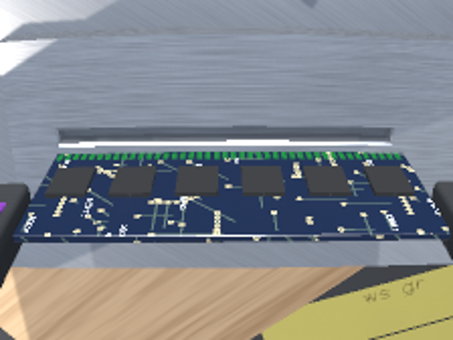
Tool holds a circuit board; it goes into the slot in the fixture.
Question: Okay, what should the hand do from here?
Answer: Move the circuit board 1.3 mm left. Then push it straight in.
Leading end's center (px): x=230, y=154
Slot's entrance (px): x=225, y=135
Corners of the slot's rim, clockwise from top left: x=57, y=131, x=392, y=129, x=390, y=143, x=59, y=144
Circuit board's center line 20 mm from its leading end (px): x=231, y=193
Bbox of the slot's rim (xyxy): [57, 129, 392, 144]
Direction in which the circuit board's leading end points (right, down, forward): [-0.04, -0.50, 0.86]
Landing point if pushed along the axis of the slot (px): x=230, y=137
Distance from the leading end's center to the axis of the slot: 1.4 mm
